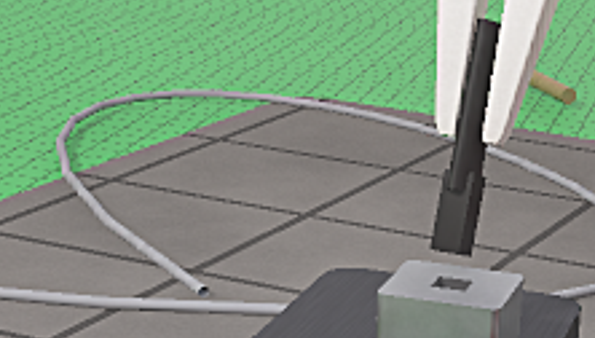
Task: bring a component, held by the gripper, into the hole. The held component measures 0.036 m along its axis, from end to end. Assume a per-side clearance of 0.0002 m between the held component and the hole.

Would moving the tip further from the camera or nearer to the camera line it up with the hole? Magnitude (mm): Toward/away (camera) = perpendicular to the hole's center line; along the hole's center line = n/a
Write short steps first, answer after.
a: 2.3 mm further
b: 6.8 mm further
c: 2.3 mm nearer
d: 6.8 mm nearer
Tip at [450, 253], hole at [452, 283]
Gap along the axis ≈ 2.7 mm
Pushed straight in, it lands at [449, 270]
Its miss has a component of 13.2 px further from the camera
Scale that way ≈ 1.94 px/mm
Offset = 13.2 / 1.94 = 6.8 mm
Answer: d
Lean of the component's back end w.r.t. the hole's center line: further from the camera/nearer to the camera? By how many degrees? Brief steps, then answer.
If it were straight, the component would be seen about 73° from end-on
It's seen about 90° from end-on
Its back end leans 90 - 73 = 17° further from the camera, so its tip points nearer to the camera
Answer: further, 17°
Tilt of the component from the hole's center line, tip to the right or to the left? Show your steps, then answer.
Tip at [450, 253]
30 mm back along its center line: [486, 60]
If it were straight, that would be at [463, 60]
The difference has a component of 23.4 px to the right
At about 6.61 px/mm, that's 23.4 / 6.61 = 3.5 mm
Its back end leans asin(3.5 / 30) = 7° that way, so its tip points to the left
Answer: left
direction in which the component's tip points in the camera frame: [-0.19, 0.98, 0.06]
